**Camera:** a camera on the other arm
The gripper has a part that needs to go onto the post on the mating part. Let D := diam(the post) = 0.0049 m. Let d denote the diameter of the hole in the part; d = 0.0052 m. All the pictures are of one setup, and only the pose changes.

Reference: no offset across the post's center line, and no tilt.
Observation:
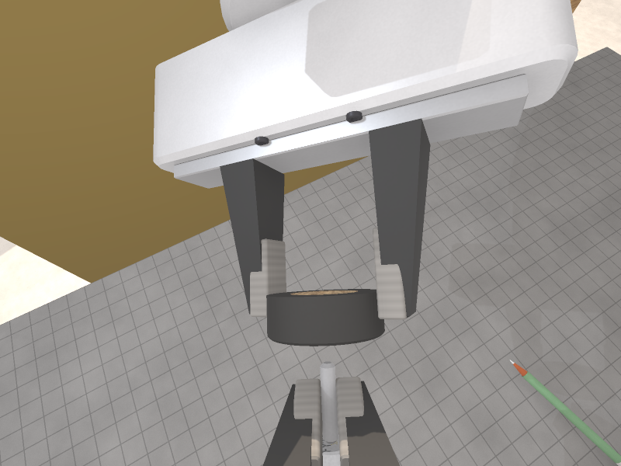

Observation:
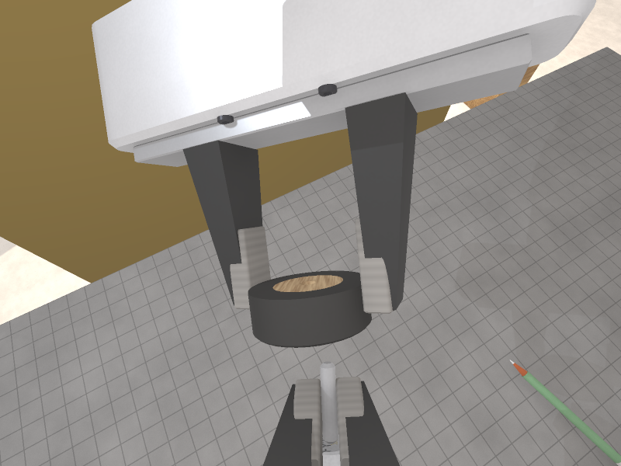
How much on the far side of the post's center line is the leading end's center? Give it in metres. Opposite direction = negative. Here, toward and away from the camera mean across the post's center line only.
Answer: -0.0021
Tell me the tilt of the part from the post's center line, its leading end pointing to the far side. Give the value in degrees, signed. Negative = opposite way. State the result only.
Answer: 11
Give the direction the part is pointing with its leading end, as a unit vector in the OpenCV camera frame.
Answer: [0.11, 0.99, 0.06]
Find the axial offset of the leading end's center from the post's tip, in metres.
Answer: 0.0128

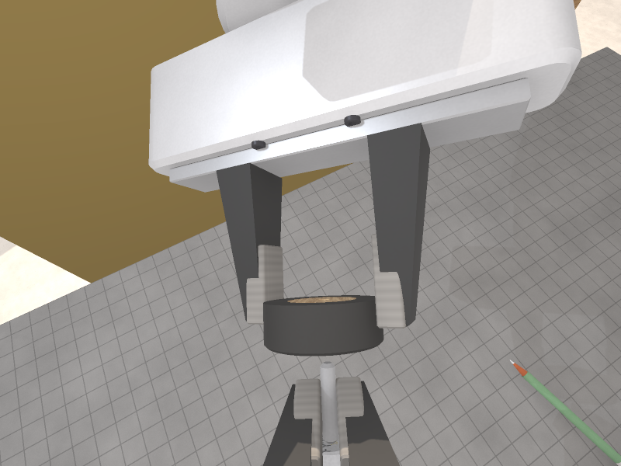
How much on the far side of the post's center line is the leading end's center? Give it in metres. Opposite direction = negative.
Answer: -0.0018
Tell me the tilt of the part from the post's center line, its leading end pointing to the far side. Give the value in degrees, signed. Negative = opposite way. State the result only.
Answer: 0
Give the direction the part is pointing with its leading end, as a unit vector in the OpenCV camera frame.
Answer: [0.04, 0.99, -0.13]
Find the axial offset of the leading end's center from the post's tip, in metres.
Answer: 0.0069

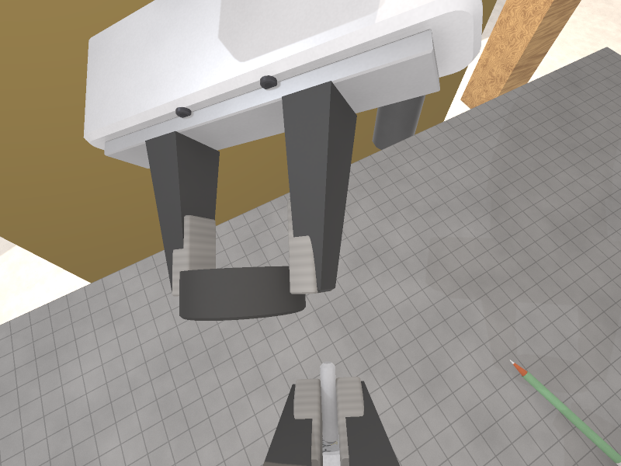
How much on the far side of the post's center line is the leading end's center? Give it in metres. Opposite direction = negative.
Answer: -0.0031
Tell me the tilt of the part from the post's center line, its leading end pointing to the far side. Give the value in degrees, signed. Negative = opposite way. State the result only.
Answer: 0
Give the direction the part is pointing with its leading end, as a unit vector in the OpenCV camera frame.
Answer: [0.05, 0.99, -0.13]
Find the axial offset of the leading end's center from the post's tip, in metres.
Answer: 0.0176

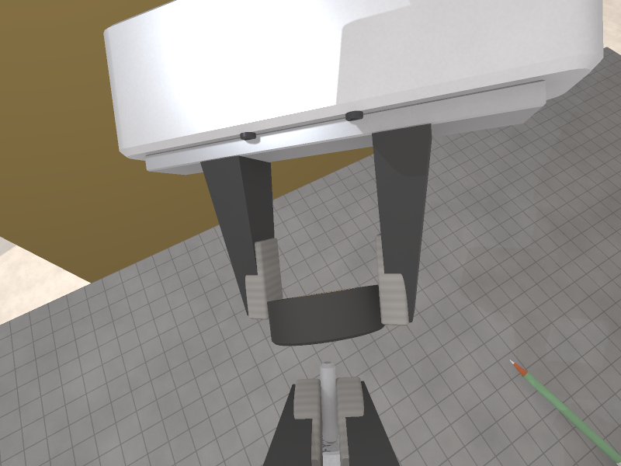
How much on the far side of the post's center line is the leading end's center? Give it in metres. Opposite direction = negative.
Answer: 0.0017
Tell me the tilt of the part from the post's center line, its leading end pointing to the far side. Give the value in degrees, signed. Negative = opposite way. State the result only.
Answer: -3
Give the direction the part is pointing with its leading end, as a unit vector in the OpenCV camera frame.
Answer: [0.15, 0.97, -0.17]
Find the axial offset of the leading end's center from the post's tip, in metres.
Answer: 0.0088

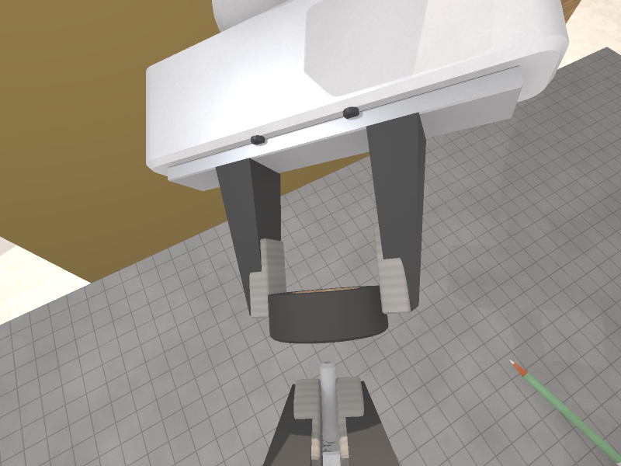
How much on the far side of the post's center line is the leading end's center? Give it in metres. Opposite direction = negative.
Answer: -0.0013
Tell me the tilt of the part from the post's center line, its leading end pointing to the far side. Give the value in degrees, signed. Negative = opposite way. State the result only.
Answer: -1
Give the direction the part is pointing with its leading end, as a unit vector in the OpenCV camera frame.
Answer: [0.08, 0.99, -0.14]
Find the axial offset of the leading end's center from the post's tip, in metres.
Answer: 0.0098

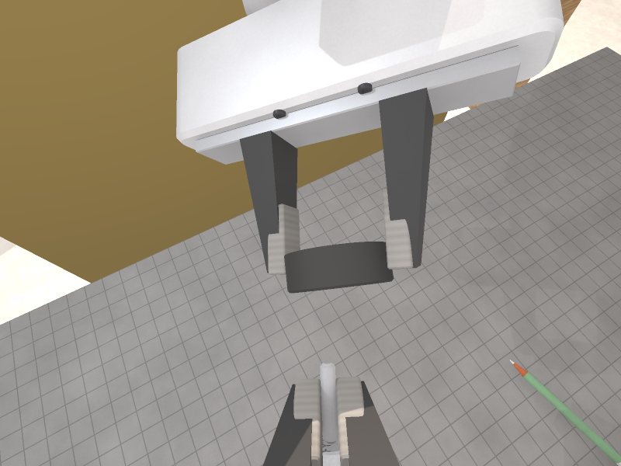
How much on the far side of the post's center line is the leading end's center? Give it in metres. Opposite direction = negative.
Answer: 0.0088
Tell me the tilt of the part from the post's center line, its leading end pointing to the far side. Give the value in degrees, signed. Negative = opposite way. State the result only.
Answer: -2
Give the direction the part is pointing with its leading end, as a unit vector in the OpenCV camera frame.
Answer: [0.12, 0.98, -0.16]
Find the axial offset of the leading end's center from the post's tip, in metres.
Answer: 0.0235

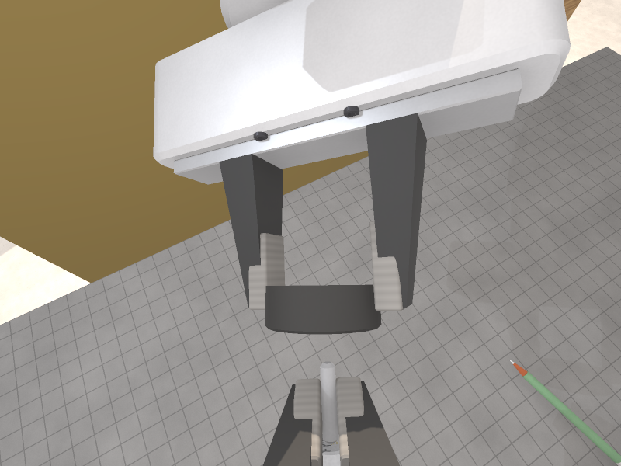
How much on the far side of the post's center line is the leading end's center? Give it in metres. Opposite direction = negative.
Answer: 0.0010
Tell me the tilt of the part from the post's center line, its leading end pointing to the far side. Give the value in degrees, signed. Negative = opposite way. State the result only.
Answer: -2
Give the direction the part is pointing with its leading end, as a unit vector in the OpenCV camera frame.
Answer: [0.01, 0.99, -0.16]
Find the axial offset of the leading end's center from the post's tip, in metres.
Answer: 0.0114
